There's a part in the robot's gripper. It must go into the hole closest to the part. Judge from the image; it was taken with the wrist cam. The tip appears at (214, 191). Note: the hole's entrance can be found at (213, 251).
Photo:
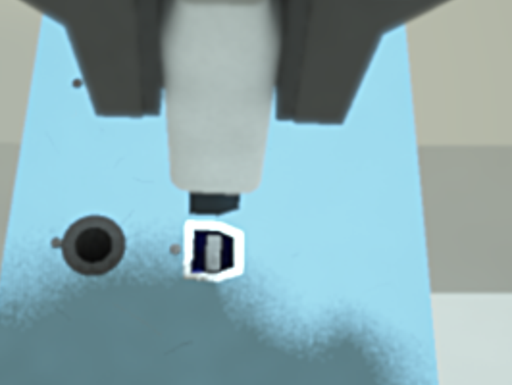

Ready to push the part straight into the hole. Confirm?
Yes. It's lined up and straight, so guide it straight in.
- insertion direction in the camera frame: [0.07, 0.50, 0.87]
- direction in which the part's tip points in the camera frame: [0.07, 0.50, 0.86]
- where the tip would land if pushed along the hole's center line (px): (212, 250)
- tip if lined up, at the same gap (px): (215, 192)
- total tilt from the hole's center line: 0 deg
